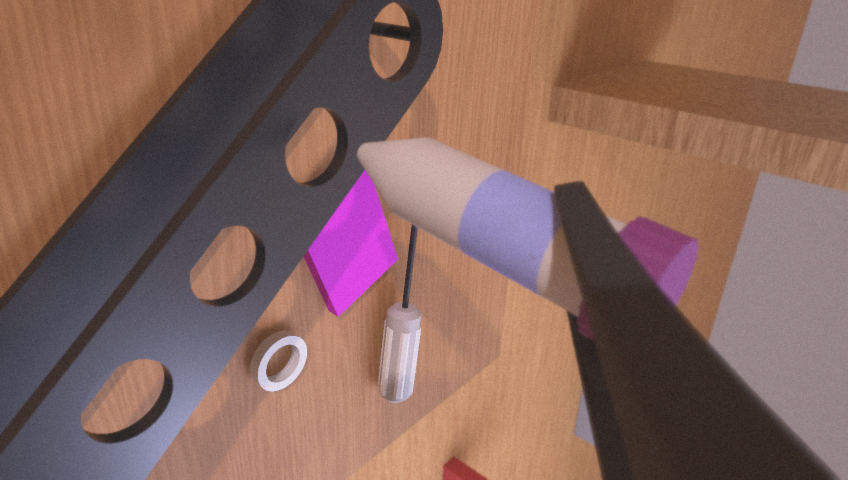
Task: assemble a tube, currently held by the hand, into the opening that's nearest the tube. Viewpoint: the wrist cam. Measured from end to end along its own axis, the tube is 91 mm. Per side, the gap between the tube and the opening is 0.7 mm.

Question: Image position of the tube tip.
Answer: (364, 152)
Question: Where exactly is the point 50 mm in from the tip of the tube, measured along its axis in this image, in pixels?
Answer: (504, 222)
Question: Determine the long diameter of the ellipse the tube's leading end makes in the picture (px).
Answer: 20 px
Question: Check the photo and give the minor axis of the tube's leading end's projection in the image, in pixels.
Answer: 13 px
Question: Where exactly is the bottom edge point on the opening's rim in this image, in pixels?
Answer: (305, 186)
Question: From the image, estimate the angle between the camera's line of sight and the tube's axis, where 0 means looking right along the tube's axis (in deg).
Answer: 48.5°
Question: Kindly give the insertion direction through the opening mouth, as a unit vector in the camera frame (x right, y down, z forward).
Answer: [-0.75, -0.32, 0.57]
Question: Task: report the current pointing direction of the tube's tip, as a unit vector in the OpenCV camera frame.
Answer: [-0.73, -0.42, 0.54]
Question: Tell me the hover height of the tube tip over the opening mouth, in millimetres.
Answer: 15.9 mm
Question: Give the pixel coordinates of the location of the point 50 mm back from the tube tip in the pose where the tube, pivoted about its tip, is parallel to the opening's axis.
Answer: (510, 201)
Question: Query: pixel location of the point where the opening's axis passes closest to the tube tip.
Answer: (354, 161)
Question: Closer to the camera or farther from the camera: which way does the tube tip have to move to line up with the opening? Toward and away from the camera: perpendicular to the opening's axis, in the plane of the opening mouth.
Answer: closer
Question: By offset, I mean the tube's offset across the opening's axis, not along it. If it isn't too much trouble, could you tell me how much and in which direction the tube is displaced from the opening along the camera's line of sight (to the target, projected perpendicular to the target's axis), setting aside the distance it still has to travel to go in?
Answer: 2.7 mm away from the camera
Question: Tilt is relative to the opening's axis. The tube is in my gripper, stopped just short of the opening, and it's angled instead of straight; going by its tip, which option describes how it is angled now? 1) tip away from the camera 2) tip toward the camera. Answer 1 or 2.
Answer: 2
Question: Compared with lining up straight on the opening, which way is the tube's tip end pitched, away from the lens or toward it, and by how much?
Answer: Toward the lens, 1.5°
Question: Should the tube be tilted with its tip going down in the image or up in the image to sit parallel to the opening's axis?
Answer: down
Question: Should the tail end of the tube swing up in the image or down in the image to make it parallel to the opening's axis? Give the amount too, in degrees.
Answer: up, 5.8°
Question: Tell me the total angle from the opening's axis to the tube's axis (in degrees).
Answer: 6.0°
